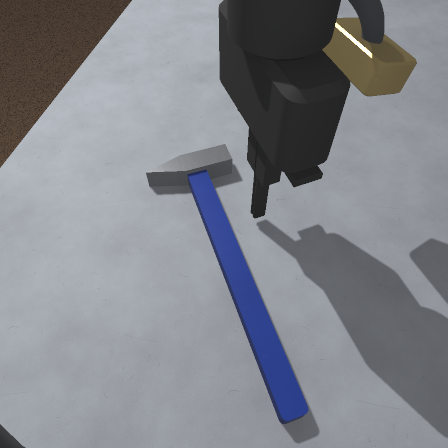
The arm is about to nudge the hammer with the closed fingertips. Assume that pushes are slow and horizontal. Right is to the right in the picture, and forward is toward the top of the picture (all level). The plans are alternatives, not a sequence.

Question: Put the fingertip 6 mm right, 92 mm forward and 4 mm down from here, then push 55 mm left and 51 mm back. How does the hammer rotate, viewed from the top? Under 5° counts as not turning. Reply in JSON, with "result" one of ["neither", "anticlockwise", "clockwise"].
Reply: {"result": "neither"}

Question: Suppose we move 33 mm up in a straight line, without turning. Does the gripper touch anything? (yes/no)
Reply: no

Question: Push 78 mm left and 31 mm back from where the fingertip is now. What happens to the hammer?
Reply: It slides, and turns clockwise by about 40° (seen from above).

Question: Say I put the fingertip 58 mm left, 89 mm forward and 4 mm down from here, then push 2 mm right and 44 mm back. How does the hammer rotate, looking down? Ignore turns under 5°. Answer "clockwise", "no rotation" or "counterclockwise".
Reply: no rotation

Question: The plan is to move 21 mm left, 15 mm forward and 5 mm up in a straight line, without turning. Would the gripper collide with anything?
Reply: No.

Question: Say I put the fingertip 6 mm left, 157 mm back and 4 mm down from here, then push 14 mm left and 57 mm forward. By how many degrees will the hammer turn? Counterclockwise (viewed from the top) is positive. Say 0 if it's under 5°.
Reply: 0

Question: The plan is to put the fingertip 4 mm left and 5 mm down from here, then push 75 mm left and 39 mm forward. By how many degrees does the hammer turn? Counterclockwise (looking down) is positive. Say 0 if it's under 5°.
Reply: -46

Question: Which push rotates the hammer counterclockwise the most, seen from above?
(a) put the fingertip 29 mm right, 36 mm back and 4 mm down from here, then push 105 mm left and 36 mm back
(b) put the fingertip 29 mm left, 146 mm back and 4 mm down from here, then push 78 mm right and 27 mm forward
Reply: (b)

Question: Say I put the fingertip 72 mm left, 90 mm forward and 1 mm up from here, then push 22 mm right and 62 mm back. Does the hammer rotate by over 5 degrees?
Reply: No.

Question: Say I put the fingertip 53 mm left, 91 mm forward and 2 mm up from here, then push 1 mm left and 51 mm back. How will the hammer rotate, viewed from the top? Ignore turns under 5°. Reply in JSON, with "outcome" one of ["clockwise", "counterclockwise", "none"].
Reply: {"outcome": "none"}

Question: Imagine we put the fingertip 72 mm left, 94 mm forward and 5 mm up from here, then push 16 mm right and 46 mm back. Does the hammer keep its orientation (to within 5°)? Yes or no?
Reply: Yes

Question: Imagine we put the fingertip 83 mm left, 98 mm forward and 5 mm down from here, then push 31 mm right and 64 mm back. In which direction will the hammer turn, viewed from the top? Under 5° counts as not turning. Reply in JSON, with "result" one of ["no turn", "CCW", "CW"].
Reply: {"result": "no turn"}
